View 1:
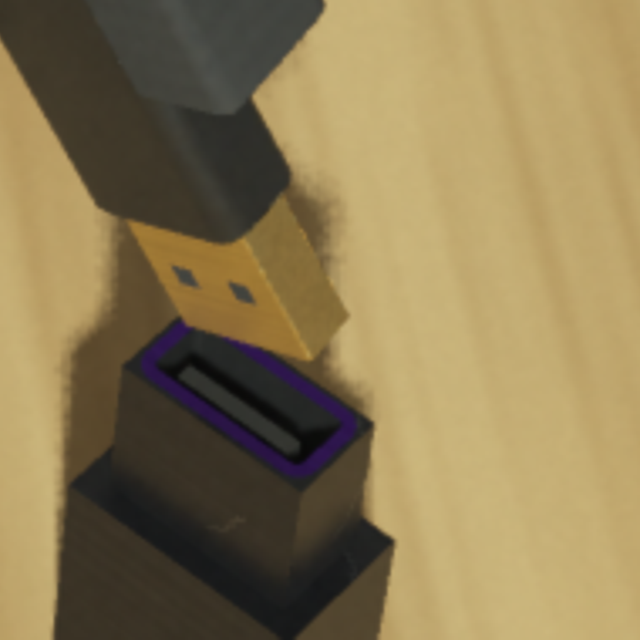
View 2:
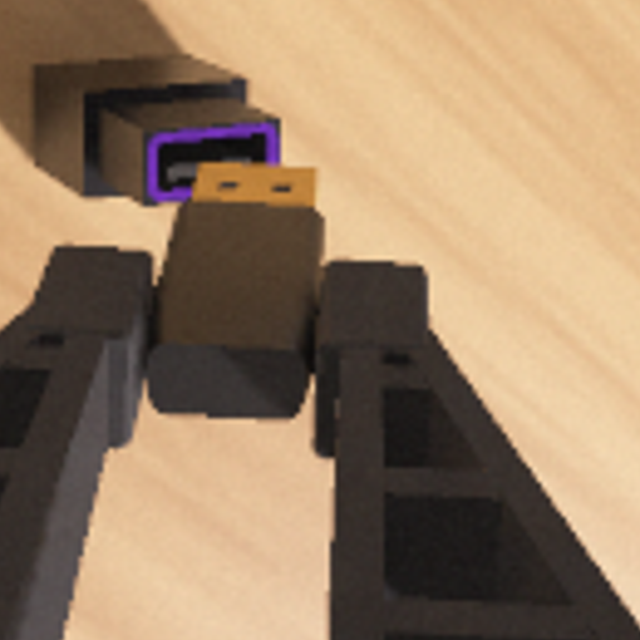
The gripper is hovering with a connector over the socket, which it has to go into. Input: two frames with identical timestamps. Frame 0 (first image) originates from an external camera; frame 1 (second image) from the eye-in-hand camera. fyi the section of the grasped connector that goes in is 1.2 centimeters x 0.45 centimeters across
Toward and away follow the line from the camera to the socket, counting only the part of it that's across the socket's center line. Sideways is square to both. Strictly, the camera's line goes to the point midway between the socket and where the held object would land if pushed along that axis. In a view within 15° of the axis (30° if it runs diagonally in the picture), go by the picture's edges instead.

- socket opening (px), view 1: (248, 394)
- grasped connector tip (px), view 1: (268, 322)
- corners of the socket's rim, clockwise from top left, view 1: (151, 365), (199, 322), (346, 423), (298, 468)
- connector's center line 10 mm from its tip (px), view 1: (207, 215)
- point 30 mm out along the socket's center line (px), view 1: (289, 97)
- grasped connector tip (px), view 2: (258, 184)
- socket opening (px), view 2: (213, 161)
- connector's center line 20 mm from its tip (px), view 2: (243, 274)
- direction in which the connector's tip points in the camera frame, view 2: [-0.01, -0.34, 0.94]
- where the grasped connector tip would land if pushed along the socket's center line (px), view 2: (222, 165)
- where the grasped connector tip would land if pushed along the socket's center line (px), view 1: (255, 407)

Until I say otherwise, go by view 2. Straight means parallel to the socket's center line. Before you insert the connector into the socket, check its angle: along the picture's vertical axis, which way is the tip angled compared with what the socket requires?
Up

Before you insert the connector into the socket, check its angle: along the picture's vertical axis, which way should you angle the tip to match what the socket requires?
Down

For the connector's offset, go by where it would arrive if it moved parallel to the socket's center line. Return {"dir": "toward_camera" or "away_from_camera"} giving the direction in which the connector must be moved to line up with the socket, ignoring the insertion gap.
{"dir": "toward_camera"}

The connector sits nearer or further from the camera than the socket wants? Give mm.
Further, 1.2 mm.

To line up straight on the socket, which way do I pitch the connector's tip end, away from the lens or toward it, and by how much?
Toward the lens, 19°

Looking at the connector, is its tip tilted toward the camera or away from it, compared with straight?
away

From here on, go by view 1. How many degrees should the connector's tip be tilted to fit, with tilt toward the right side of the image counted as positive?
-29°

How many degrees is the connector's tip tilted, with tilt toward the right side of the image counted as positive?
29°

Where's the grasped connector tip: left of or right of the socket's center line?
right
